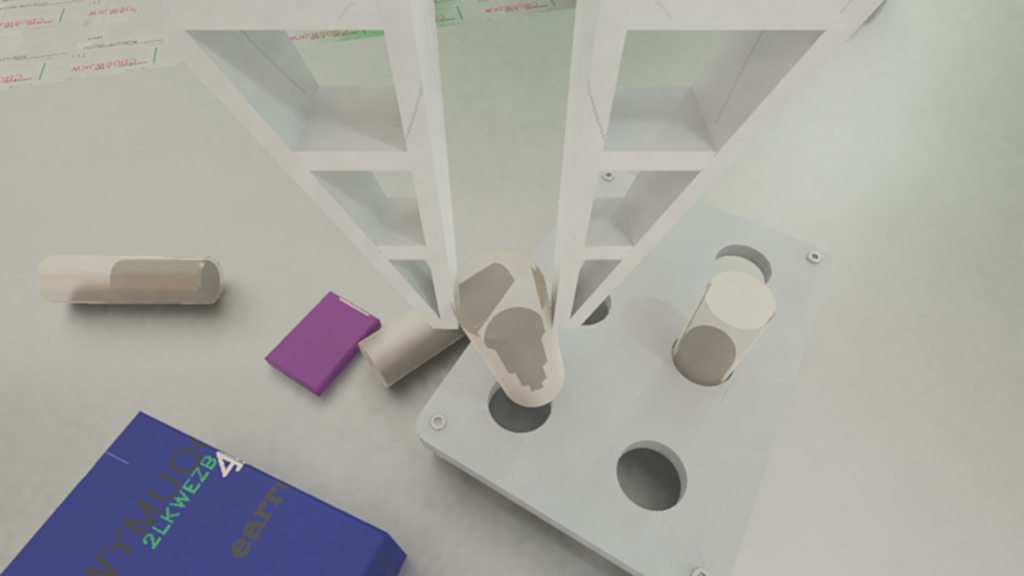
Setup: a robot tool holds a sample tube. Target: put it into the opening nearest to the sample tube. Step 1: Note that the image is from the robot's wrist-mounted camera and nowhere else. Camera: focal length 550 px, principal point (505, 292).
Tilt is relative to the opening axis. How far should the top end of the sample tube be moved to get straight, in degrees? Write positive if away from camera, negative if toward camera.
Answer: +11°

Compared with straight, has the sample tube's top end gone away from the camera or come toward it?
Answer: Toward

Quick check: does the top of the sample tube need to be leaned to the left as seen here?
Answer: No.

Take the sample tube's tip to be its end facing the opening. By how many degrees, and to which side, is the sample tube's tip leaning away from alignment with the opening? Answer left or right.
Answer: 8 degrees, right

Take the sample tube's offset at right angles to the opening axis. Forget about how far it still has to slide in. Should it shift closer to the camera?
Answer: Yes

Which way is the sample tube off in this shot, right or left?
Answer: It's off to the right.

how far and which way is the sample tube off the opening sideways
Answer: 2.7 mm right

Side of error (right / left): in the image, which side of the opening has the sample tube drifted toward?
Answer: Right
